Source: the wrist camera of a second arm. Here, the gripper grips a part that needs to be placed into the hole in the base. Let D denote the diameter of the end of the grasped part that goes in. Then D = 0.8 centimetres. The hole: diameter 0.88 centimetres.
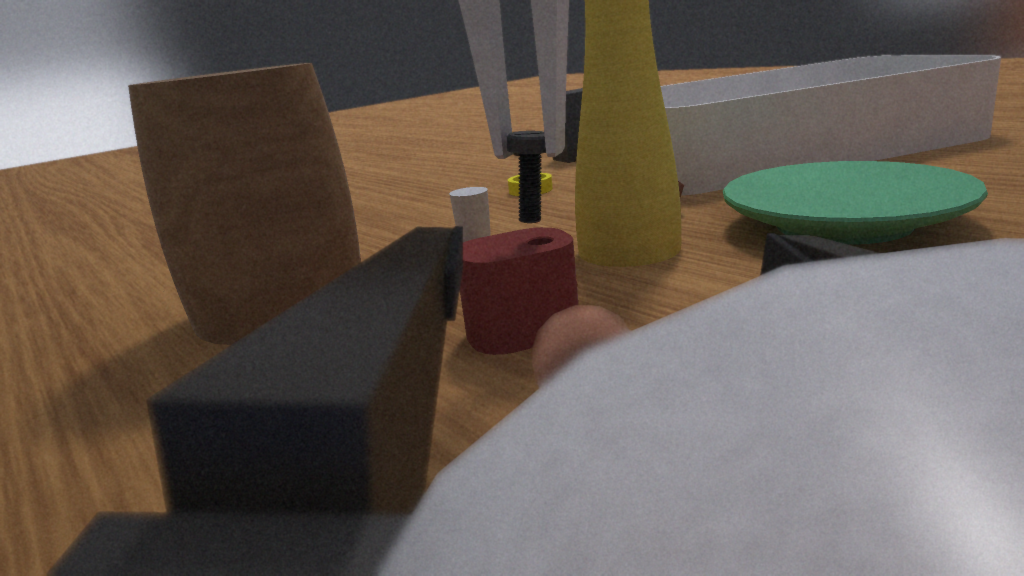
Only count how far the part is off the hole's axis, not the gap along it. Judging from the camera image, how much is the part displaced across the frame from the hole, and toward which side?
3 mm toward the left
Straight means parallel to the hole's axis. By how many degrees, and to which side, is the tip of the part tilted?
6° to the left
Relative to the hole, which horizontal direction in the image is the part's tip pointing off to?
Left
